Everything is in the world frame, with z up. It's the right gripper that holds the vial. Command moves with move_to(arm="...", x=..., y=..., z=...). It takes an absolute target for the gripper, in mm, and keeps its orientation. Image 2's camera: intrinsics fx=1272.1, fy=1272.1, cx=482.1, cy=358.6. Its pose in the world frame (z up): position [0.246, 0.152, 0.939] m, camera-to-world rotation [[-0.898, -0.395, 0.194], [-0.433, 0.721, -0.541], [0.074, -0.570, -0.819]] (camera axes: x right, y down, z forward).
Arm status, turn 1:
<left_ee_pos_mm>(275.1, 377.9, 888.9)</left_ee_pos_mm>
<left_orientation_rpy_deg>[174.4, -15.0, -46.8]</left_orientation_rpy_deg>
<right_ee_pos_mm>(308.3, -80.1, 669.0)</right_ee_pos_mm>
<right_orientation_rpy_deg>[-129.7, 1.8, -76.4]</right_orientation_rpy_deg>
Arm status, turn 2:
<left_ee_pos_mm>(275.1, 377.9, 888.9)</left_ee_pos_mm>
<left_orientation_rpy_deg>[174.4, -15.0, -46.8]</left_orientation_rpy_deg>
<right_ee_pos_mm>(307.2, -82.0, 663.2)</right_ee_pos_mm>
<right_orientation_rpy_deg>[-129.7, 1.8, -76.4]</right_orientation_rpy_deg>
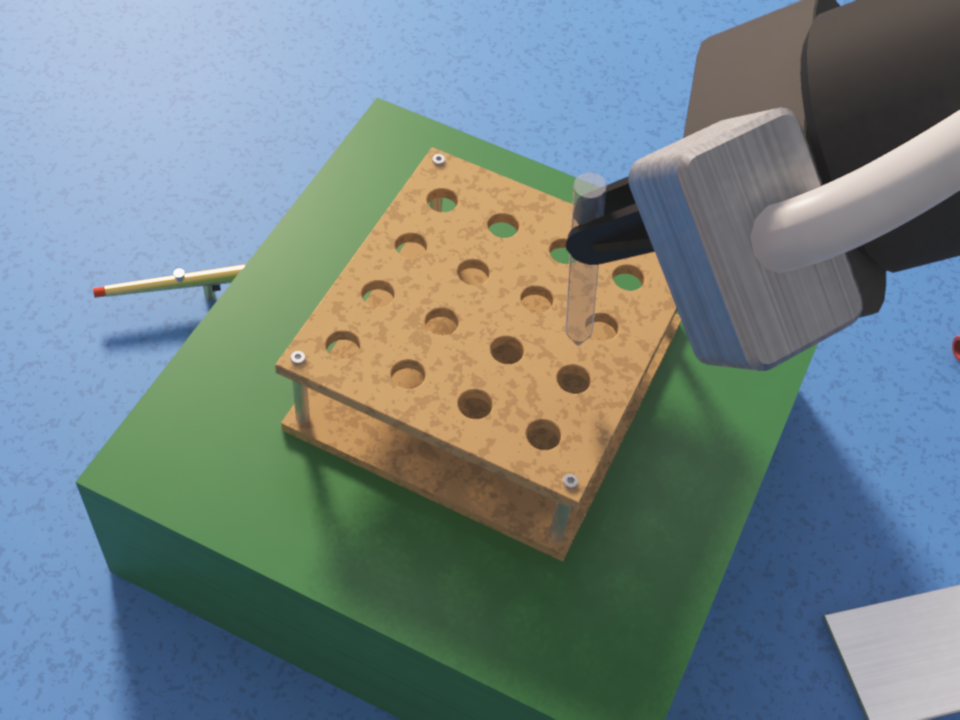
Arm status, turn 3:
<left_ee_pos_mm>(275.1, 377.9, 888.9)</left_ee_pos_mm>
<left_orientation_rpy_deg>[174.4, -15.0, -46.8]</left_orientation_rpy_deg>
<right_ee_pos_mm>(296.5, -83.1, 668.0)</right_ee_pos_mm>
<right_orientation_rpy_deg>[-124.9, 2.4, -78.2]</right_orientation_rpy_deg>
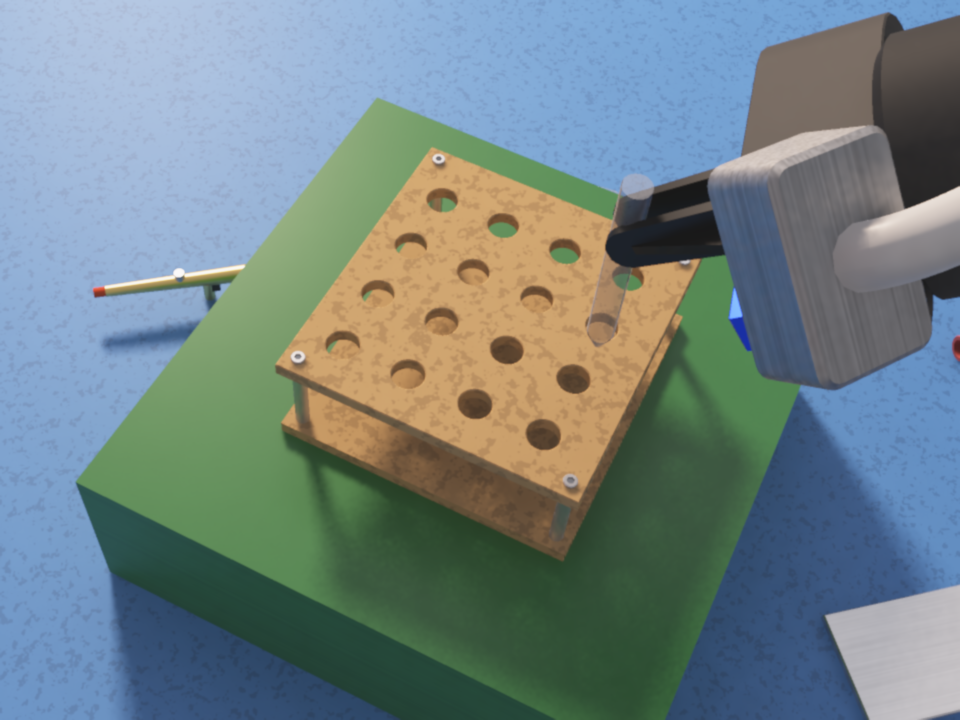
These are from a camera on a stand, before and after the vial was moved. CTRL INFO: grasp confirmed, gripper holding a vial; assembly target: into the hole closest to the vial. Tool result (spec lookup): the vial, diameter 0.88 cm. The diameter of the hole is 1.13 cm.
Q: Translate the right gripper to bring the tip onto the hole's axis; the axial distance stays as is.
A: move_to(arm="right", x=300.4, y=-79.2, z=668.0)
